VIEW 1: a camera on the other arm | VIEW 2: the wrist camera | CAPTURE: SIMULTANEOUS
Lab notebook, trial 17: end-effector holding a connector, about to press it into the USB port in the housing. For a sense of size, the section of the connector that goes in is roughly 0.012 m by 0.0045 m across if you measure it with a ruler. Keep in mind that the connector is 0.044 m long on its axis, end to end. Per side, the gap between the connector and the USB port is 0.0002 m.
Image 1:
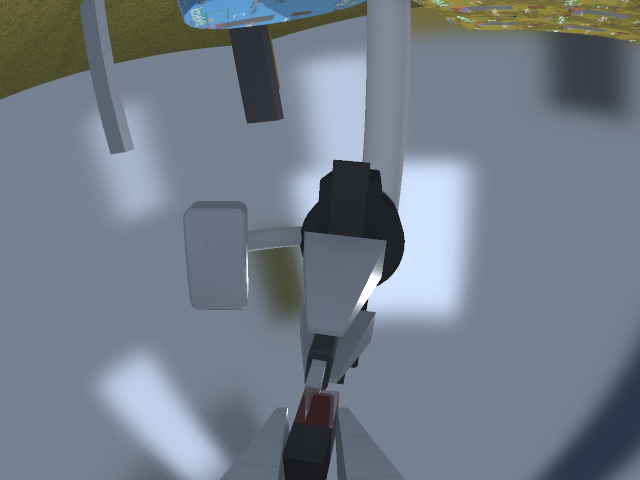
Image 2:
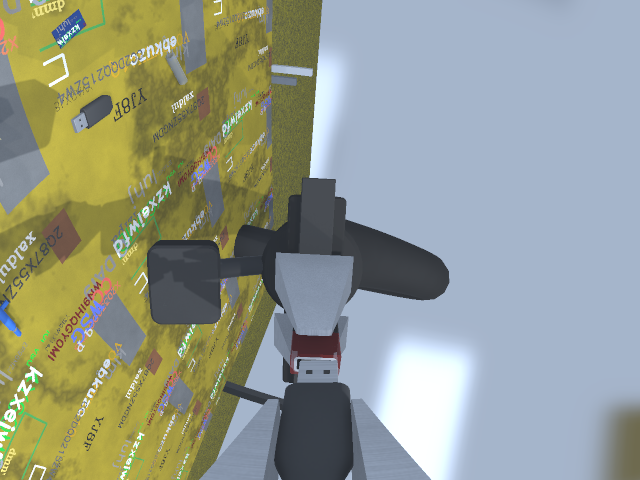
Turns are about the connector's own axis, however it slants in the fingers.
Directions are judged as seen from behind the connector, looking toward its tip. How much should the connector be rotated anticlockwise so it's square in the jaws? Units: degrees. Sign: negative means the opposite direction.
-3
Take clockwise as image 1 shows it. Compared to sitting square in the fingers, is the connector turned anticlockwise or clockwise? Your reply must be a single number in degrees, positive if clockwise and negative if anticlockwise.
+3
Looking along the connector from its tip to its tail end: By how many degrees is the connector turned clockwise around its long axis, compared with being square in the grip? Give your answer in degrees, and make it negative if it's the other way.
+3
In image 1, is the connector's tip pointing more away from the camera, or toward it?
Toward
